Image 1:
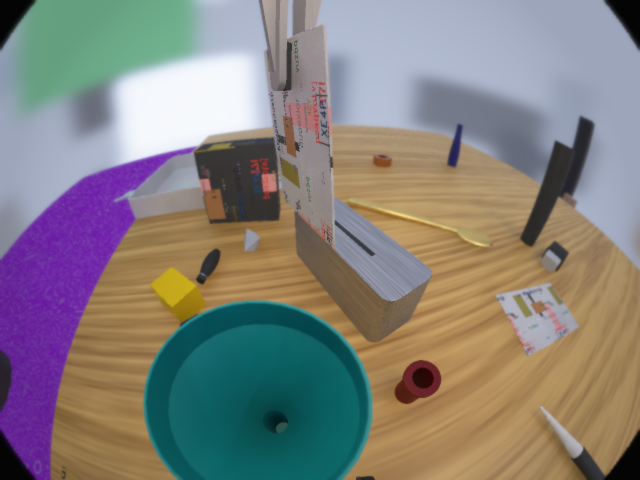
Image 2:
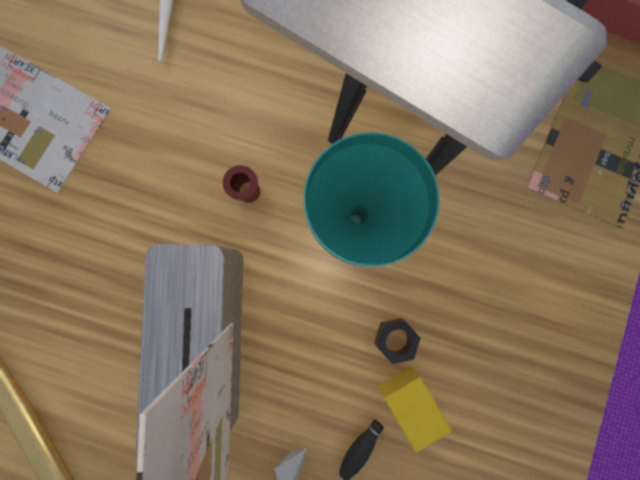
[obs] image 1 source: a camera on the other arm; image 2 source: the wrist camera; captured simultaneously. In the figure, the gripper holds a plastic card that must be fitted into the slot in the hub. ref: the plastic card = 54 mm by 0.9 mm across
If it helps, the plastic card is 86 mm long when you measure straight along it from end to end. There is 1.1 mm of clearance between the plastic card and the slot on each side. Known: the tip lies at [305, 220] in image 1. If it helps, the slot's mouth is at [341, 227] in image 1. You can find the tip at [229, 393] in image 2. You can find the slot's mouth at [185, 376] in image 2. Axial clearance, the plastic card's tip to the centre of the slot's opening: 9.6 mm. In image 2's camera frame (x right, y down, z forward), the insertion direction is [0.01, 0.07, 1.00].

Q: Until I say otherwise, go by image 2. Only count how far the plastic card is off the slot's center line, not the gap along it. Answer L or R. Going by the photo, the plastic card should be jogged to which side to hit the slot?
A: L
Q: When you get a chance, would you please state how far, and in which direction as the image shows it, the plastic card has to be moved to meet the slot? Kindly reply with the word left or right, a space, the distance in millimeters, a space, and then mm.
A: left 21.3 mm
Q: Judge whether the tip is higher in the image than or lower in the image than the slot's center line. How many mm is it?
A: Lower, 3.6 mm
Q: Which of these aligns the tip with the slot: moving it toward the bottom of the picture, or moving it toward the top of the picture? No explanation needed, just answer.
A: Up
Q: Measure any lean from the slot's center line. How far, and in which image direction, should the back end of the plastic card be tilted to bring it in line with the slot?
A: 5° to the left
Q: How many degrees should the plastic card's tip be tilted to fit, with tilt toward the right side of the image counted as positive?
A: 5°
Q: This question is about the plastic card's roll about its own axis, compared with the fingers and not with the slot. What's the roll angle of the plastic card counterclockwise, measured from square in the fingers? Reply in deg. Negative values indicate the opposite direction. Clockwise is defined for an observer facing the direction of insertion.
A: 0
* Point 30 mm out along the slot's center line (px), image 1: [345, 178]
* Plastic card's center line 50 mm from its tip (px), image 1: [294, 122]
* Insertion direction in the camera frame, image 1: [-0.02, 0.80, 0.60]
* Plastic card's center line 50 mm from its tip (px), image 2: [196, 466]
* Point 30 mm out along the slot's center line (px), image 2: [150, 404]
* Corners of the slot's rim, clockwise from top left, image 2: [184, 308], [191, 308], [186, 446], [178, 446]
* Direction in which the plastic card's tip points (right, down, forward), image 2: [-0.09, 0.07, 0.99]
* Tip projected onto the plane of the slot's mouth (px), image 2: [235, 385]
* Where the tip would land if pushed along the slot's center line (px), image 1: [305, 235]
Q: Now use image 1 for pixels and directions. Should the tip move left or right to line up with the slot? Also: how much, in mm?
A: Right, 19.7 mm
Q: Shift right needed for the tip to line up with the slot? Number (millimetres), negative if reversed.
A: 19.7
